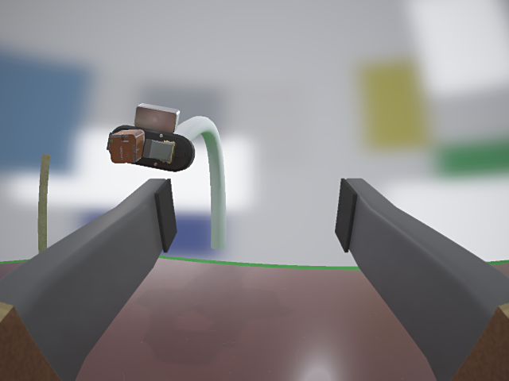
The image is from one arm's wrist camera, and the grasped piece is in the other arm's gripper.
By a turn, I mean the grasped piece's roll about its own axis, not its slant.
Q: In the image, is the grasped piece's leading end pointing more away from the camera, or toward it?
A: Toward
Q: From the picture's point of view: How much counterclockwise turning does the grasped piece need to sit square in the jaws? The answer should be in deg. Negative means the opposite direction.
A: -11
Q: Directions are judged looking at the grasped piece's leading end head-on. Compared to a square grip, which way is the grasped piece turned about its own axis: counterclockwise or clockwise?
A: Counterclockwise
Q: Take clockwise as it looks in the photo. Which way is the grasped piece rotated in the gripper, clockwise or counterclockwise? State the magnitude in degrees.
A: Counterclockwise, 11 deg
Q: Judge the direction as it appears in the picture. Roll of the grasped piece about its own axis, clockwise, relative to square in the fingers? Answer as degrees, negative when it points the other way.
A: -11
